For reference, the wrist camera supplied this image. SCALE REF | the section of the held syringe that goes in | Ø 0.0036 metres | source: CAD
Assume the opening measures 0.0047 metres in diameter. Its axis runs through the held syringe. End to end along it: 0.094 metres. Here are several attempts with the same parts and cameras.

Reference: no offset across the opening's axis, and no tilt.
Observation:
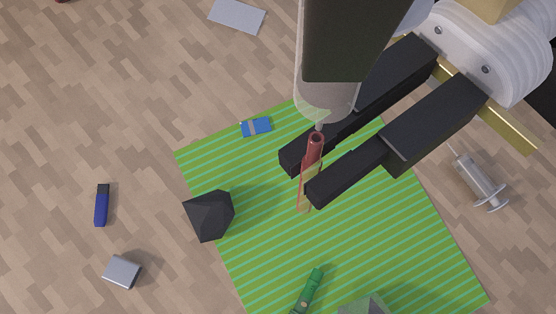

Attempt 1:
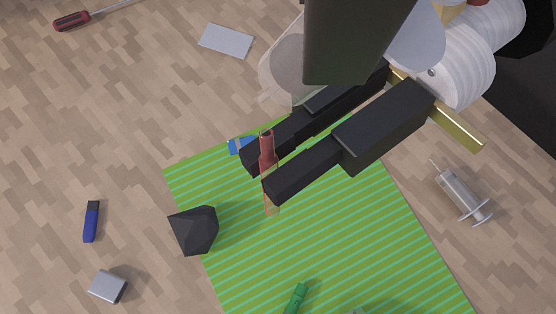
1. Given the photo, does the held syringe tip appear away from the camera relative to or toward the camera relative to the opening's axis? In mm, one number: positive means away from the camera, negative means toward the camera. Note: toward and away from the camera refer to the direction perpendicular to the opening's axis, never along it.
-0.1
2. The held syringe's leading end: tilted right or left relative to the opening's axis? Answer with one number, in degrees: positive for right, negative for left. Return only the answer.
-25.9

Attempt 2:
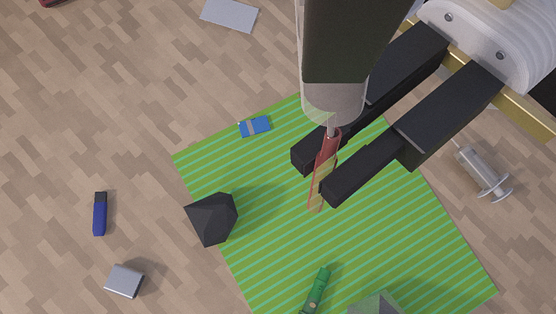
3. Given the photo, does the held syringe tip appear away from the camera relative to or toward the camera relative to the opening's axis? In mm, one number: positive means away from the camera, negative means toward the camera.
-1.6
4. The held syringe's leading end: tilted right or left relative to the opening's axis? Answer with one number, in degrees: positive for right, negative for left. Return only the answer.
5.8

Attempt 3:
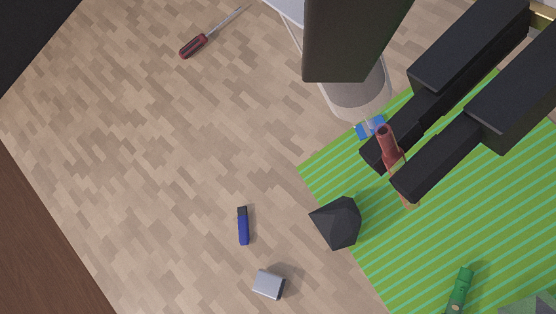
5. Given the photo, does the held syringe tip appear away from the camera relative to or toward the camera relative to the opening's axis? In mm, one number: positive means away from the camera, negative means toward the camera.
-1.1
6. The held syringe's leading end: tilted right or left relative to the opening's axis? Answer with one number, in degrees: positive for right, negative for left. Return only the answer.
-0.9

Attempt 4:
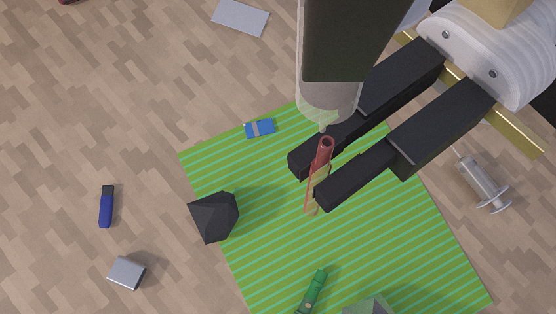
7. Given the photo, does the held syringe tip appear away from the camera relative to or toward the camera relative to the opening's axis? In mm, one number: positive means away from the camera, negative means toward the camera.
-0.9
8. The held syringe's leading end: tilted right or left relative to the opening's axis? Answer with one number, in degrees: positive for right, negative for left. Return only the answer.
1.7

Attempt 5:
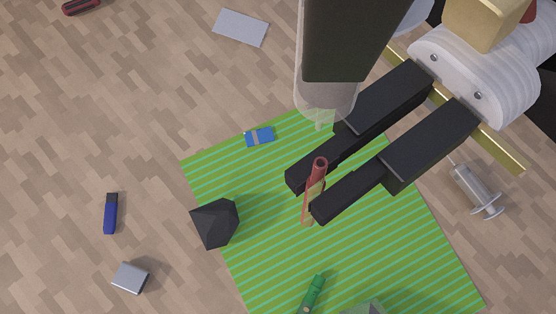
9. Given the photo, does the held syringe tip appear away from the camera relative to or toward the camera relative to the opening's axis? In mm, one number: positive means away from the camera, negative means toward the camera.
2.8
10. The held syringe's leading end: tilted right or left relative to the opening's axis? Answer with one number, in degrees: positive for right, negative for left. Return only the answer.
0.0

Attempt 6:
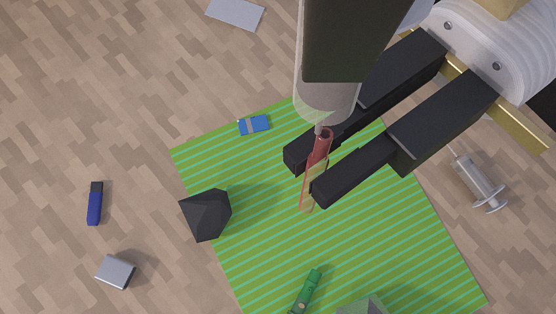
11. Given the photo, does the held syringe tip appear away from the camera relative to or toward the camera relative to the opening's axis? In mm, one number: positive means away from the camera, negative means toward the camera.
-0.9
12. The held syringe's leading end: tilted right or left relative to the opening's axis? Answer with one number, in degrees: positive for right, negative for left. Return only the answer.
1.2

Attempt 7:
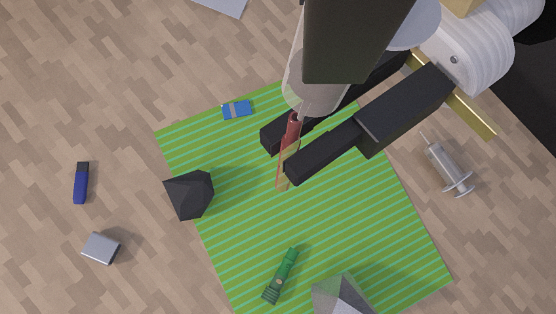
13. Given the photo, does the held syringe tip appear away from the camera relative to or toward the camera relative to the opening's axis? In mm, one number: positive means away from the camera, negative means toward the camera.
-9.5
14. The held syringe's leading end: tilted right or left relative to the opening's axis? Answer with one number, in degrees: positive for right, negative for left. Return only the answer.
-4.9
